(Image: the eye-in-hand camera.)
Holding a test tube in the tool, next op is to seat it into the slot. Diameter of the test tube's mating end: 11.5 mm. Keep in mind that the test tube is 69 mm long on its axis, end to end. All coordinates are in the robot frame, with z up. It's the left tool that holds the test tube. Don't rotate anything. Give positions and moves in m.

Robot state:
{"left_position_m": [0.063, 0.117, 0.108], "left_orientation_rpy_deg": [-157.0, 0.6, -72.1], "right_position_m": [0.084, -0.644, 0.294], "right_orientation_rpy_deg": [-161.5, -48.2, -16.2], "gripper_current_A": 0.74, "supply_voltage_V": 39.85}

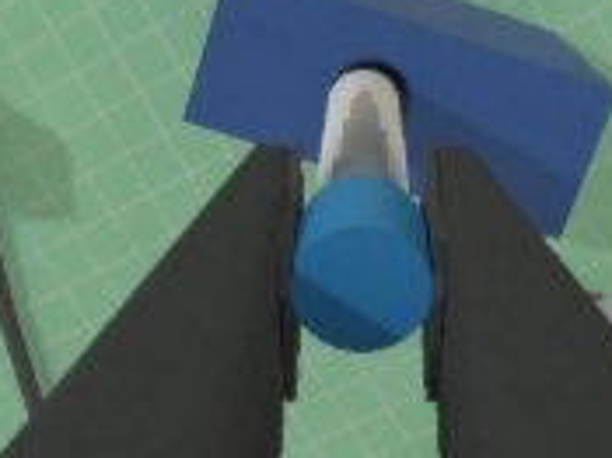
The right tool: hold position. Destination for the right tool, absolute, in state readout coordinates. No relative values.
[0.084, -0.644, 0.294]
